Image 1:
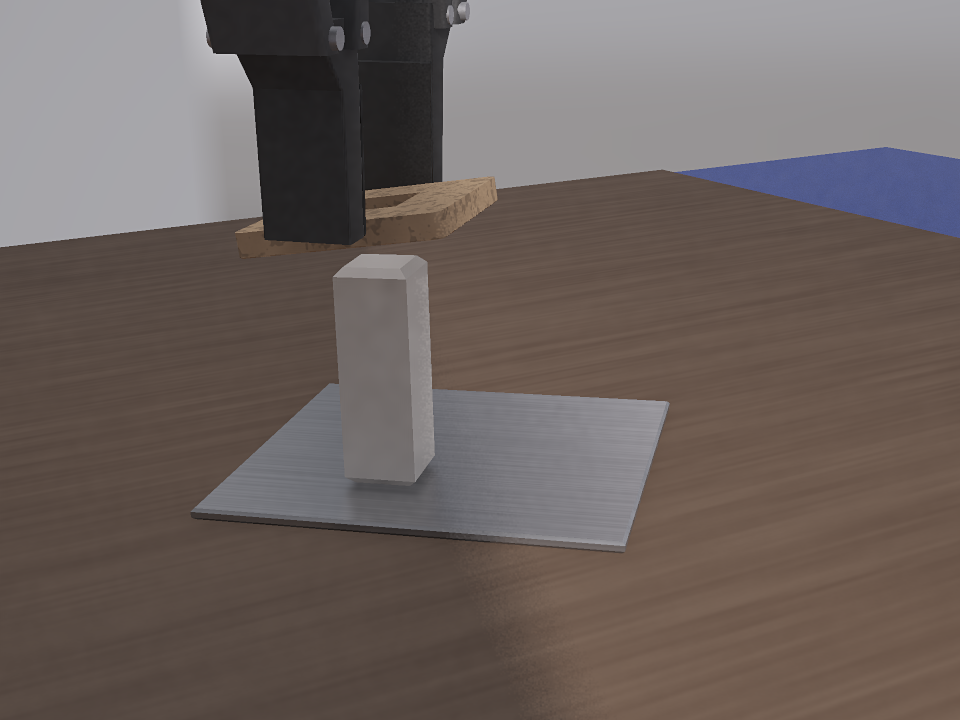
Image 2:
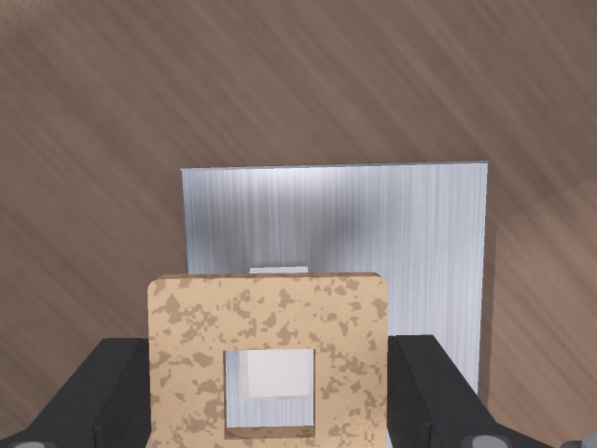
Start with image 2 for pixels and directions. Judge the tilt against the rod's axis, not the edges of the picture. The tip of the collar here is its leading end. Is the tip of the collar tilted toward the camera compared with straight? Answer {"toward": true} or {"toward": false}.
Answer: {"toward": false}

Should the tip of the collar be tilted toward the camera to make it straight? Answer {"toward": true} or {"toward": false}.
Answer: {"toward": true}

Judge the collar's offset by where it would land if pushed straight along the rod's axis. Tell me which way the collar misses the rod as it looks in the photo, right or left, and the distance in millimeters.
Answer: Left, 1.7 millimeters

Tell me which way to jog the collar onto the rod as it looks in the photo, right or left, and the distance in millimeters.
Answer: Right, 1.7 millimeters
